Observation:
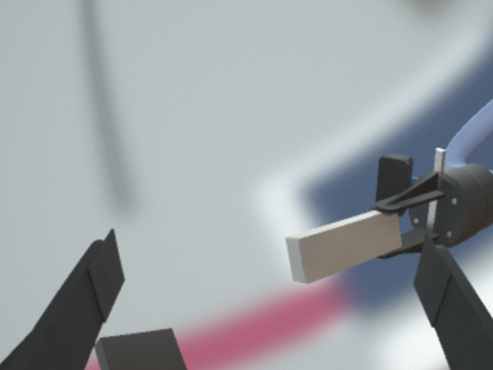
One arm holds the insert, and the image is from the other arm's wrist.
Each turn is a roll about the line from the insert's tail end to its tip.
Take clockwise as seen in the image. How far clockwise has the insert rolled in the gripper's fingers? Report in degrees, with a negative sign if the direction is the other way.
-19
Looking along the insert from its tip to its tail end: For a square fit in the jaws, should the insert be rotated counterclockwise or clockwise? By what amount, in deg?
19 deg clockwise
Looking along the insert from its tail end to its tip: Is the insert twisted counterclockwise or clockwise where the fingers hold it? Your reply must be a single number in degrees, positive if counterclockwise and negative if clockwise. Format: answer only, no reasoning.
-19
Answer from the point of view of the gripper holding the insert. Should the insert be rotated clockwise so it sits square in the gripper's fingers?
No
